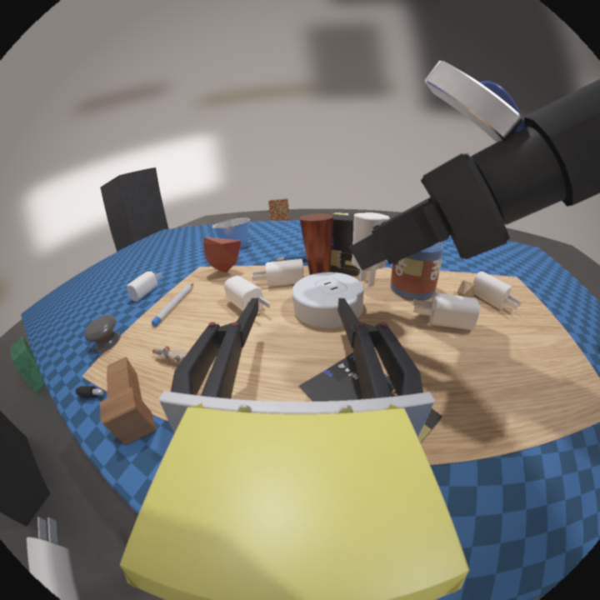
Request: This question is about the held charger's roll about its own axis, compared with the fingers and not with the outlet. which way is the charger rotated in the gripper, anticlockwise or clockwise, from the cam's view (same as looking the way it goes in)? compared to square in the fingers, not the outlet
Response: clockwise
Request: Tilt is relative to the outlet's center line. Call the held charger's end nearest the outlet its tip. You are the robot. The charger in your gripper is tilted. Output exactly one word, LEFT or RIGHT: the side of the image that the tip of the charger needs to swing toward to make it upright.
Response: RIGHT
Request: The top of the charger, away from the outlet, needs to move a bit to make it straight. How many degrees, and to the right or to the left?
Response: 3° to the left
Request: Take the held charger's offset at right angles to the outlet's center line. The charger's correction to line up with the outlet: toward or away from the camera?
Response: Away
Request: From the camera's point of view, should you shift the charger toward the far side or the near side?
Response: The far side
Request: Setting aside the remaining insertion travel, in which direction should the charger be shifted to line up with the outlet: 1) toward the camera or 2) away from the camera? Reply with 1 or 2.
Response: 2
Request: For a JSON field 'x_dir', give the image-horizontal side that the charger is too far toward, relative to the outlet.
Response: right
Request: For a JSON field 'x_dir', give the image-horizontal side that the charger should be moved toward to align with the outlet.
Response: left
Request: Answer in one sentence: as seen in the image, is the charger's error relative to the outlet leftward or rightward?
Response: Its error is rightward.
